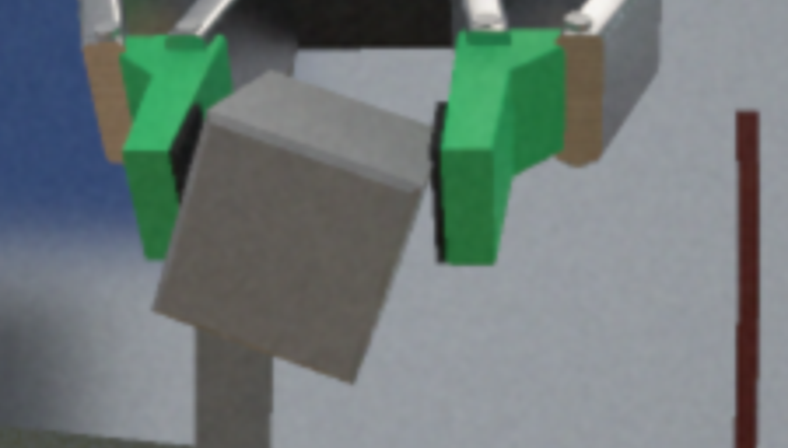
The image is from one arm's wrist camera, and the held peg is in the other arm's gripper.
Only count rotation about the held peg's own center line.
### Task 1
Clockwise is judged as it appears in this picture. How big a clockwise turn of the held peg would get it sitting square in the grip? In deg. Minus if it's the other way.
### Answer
-19.8
